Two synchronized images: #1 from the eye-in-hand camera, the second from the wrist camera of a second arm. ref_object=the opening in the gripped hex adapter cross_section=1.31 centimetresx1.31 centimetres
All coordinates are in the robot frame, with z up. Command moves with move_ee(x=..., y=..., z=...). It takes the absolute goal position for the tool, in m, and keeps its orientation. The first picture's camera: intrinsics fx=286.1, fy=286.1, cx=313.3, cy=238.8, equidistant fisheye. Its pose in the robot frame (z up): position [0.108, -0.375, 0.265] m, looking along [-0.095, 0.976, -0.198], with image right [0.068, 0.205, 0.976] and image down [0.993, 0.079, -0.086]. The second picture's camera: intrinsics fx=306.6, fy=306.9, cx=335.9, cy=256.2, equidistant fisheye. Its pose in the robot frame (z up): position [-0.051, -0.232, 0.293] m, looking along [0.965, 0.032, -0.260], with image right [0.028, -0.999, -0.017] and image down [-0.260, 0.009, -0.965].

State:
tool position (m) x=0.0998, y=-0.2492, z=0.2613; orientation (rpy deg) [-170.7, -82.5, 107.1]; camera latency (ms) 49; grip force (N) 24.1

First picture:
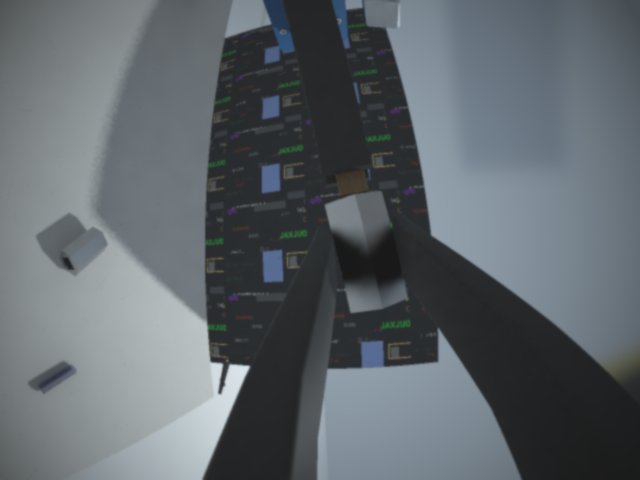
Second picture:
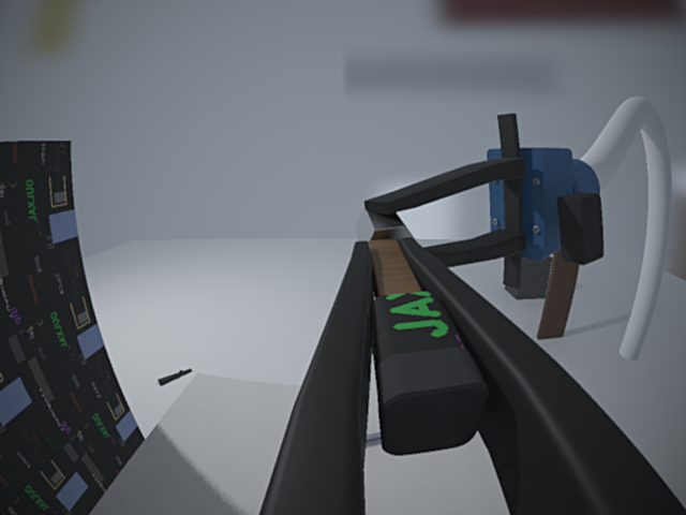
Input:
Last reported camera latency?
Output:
49 ms
